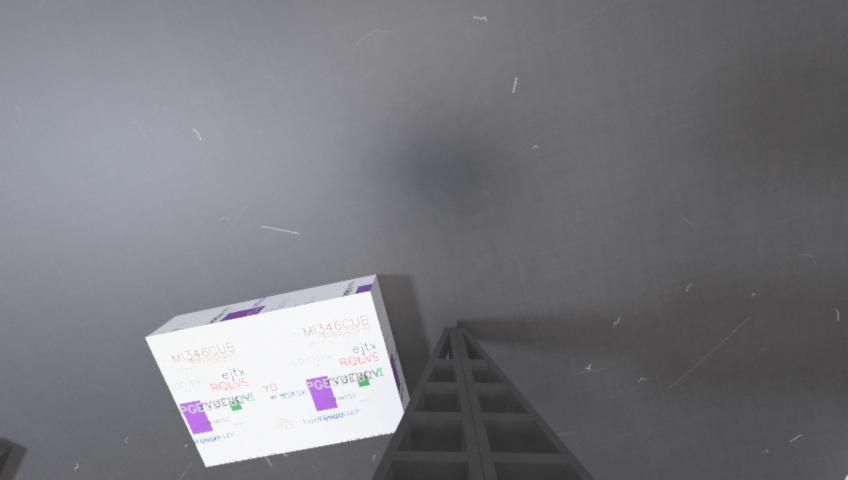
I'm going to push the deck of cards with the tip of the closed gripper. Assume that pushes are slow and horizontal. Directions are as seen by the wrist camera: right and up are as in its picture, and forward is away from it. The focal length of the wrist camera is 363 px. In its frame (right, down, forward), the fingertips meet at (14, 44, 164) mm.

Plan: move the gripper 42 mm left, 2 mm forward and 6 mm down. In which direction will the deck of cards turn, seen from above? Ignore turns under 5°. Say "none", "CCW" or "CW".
none
